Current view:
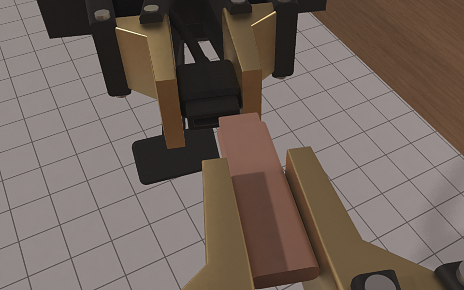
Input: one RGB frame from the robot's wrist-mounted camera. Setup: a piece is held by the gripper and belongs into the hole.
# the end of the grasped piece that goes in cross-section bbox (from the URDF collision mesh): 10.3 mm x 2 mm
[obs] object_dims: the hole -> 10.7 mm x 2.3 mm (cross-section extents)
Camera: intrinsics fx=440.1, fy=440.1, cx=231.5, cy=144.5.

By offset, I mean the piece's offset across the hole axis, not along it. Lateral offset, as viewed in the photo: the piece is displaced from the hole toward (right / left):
Right

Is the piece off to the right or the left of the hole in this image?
The right

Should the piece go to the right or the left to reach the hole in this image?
The left

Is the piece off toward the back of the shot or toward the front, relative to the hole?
Toward the front
